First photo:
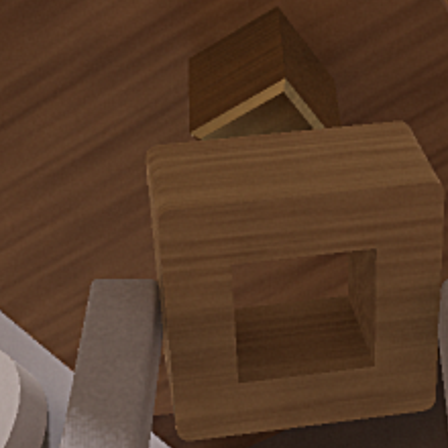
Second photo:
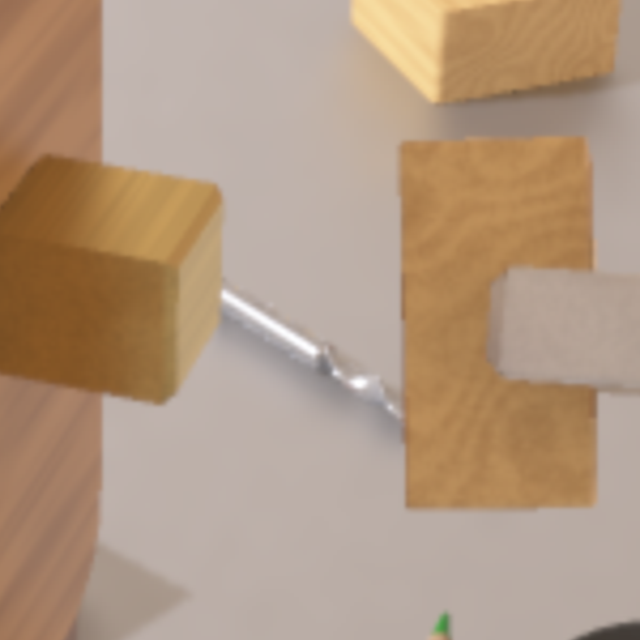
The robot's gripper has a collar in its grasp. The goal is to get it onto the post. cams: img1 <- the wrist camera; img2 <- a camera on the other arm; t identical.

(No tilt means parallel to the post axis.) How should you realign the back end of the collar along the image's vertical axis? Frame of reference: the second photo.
Tilt it down
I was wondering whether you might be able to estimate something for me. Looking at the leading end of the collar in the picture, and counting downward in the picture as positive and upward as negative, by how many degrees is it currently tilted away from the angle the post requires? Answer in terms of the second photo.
+12°
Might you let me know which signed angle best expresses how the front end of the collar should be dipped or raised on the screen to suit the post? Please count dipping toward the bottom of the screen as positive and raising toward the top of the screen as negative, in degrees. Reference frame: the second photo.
-12°
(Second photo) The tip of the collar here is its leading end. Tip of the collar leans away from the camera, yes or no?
No
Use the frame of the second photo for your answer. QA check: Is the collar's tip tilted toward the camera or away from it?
The tip is tilted 6° toward the camera.
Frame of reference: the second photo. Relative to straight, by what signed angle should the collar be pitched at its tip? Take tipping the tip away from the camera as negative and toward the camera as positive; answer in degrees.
-6°
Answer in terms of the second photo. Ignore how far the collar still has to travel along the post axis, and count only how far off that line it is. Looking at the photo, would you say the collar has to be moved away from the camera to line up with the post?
No
